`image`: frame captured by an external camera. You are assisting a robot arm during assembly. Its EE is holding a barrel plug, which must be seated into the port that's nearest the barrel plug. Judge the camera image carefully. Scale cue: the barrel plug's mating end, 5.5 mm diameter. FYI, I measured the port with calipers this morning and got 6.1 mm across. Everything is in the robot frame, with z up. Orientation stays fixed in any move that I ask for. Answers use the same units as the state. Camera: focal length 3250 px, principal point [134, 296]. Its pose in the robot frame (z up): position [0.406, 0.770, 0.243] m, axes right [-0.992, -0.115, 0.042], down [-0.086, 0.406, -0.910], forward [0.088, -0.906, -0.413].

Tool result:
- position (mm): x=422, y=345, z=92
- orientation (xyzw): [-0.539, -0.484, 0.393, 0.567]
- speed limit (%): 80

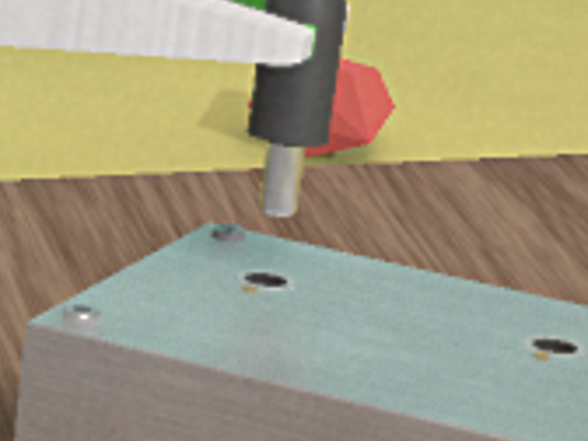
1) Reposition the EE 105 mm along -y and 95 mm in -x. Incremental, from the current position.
x=-95, y=-105, z=0
